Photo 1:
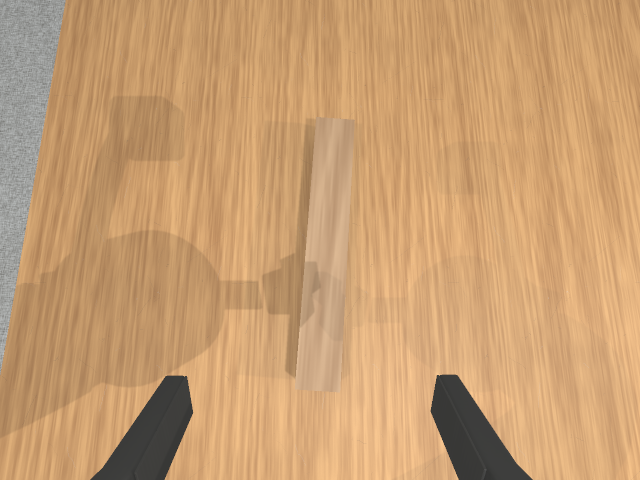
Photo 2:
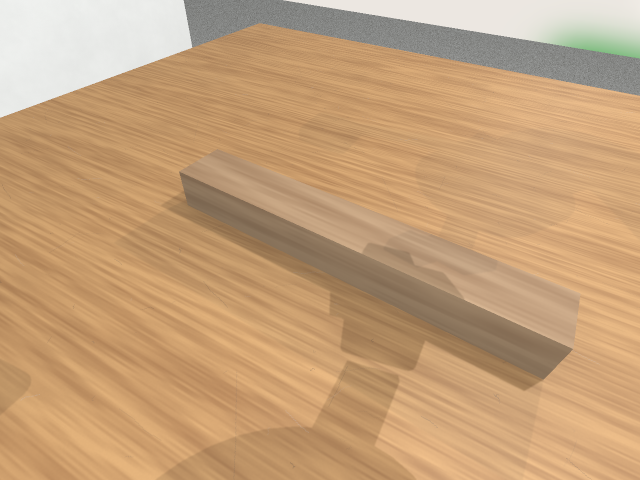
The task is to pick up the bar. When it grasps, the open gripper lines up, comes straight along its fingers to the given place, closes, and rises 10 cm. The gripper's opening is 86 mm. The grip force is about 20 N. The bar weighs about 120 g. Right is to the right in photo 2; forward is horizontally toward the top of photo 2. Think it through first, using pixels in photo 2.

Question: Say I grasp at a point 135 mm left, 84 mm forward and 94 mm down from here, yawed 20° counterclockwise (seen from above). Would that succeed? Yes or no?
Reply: Open fingertips: [186, 163] and [241, 91]
Their height above the table: 64 mm
Way in: clear.
Between the pads: nothing. They close 38 mm short of it.
Answer: No
